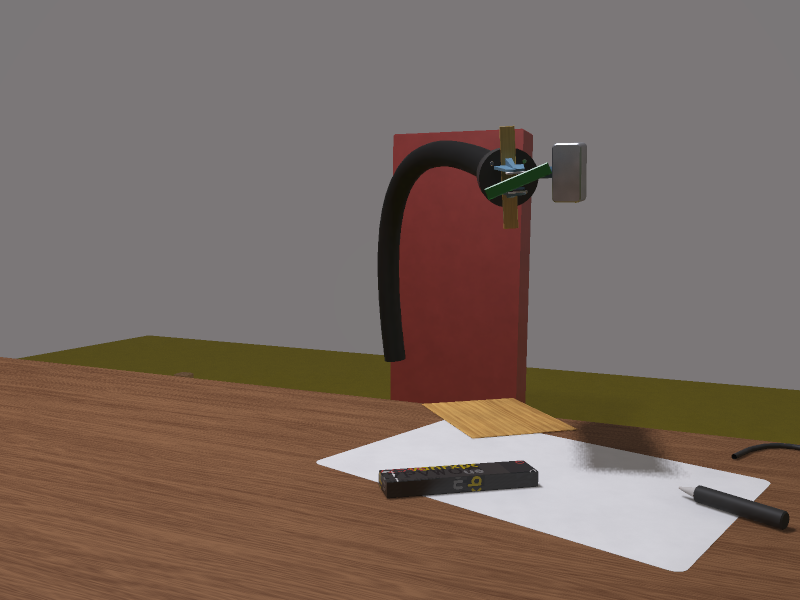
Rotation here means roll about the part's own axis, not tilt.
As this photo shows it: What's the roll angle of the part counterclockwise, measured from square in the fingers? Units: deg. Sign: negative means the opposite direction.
20

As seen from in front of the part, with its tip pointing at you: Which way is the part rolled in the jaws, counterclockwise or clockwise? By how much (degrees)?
Counterclockwise, 20°

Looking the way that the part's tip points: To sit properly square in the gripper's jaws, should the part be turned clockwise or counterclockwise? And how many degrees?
Counterclockwise, 20°
